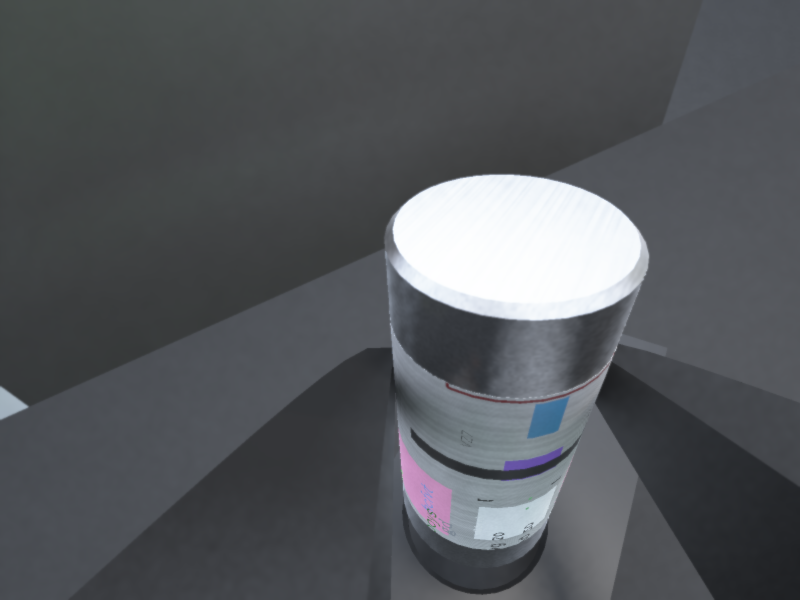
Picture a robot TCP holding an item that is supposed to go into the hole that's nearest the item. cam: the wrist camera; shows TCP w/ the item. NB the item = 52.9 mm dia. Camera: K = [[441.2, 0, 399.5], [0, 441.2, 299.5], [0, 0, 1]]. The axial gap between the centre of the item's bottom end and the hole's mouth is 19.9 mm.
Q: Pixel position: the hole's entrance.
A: (473, 509)
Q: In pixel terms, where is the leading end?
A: (474, 491)
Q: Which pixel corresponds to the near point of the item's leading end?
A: (472, 562)
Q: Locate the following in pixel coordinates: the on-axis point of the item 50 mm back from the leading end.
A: (485, 410)
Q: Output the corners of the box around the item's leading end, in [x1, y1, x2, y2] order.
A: [409, 434, 541, 562]
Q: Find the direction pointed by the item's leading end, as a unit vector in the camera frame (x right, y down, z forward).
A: [0.04, 0.76, 0.65]
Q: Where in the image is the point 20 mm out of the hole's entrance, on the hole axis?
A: (474, 491)
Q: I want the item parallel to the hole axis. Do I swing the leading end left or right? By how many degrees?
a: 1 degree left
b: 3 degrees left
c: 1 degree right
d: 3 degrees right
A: d
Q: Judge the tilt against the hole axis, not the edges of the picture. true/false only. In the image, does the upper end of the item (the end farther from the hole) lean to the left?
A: false
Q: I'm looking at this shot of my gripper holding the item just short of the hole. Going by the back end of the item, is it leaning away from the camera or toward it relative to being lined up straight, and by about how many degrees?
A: Away from the camera, 6°
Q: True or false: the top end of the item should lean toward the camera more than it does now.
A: True
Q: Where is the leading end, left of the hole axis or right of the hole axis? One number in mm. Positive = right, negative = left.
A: 0
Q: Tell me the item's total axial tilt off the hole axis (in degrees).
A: 7 degrees
